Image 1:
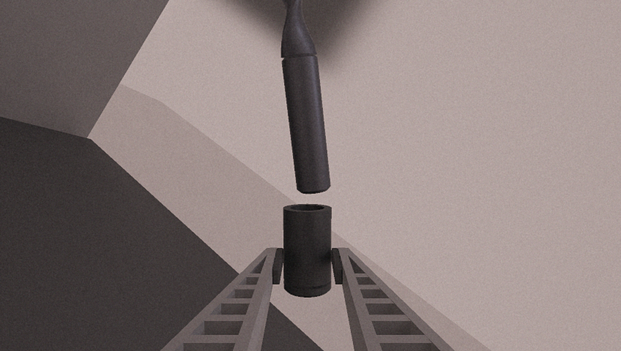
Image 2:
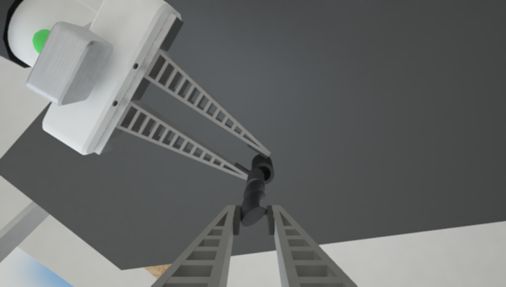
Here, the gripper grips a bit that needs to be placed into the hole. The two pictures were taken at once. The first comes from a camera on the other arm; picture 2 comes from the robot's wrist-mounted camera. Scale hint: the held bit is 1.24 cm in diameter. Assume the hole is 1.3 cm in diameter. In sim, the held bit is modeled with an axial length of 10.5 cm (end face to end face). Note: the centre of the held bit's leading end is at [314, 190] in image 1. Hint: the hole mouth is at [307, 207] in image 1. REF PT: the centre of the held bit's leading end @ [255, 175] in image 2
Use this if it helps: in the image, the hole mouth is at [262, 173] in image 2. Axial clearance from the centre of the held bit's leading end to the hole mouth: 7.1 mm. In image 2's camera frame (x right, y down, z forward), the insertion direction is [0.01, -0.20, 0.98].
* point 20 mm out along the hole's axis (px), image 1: [307, 154]
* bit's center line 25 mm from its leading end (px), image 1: [306, 121]
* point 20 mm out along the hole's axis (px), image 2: [263, 182]
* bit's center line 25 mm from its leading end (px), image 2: [255, 181]
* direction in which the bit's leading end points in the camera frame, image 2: [0.03, -0.06, 1.00]
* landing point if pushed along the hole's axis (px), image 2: [255, 173]
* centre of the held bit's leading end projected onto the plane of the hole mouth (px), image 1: [314, 209]
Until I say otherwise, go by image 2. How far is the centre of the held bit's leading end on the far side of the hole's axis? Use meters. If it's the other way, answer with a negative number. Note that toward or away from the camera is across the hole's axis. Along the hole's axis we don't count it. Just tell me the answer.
-0.001
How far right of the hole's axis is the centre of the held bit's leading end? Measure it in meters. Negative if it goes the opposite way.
-0.006
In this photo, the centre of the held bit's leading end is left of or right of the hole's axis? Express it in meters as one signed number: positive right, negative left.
-0.006
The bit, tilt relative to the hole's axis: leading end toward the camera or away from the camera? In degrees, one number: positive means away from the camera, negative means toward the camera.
+8
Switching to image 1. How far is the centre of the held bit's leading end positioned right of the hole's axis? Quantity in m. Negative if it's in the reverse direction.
+0.003
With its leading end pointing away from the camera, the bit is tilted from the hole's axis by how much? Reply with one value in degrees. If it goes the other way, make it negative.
+6
